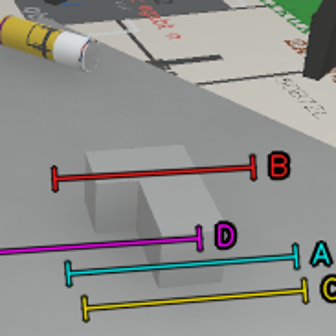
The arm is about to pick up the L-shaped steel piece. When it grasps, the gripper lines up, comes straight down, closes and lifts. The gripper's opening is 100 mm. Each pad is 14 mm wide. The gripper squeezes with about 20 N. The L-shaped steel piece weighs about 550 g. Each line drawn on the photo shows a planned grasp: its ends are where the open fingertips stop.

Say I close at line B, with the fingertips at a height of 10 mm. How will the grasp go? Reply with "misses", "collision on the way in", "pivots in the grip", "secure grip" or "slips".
slips
